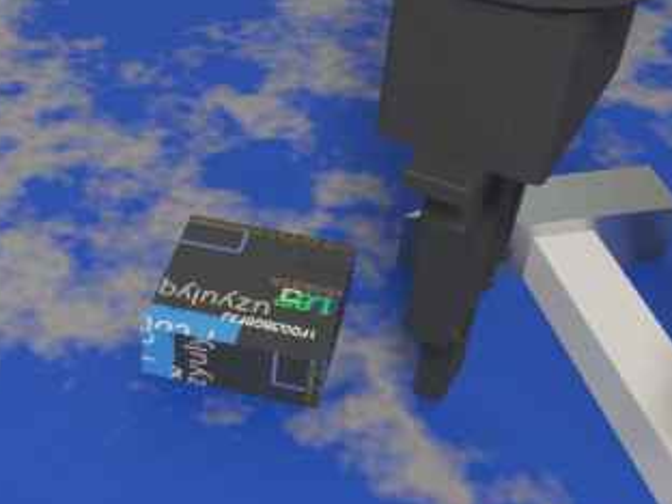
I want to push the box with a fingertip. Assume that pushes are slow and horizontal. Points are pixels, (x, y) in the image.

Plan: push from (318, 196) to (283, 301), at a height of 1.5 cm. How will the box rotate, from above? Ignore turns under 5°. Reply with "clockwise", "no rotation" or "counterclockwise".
clockwise
